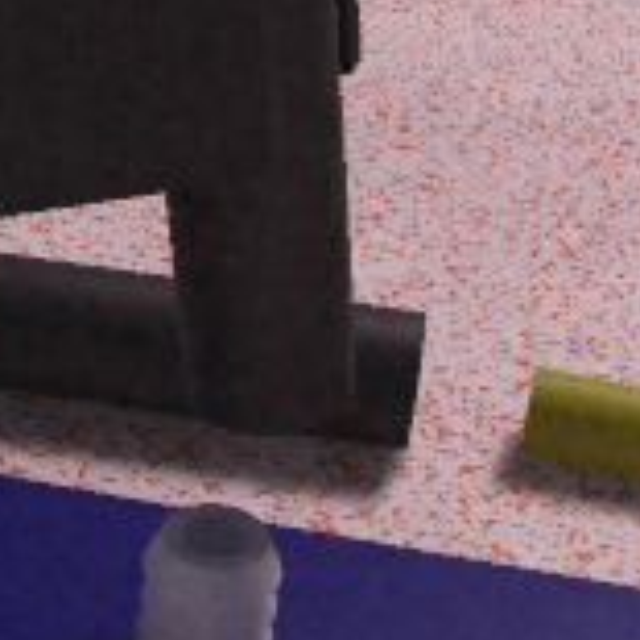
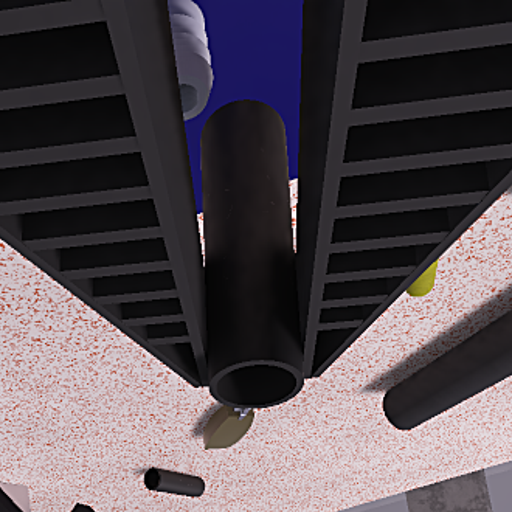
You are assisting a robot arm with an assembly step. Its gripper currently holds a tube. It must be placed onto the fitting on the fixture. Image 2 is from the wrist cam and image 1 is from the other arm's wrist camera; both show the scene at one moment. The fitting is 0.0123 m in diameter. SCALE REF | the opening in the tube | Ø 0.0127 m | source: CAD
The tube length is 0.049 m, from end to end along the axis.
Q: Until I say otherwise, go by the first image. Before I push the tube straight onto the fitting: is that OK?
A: No. Tilt the tube's back end 9° right and 3° to the far side, pivoting on its leading end. Move the tube 3.2 mm left and 9.0 mm to the near side. Then slide it straight on.
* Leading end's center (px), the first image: (270, 386)
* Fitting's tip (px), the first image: (216, 535)
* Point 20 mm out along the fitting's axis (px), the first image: (239, 335)
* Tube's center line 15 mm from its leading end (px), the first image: (259, 236)
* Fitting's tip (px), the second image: (182, 99)
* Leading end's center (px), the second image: (242, 138)
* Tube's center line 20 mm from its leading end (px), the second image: (247, 233)
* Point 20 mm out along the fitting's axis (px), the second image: (197, 200)
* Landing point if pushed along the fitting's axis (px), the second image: (234, 88)
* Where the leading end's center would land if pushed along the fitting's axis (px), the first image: (259, 481)
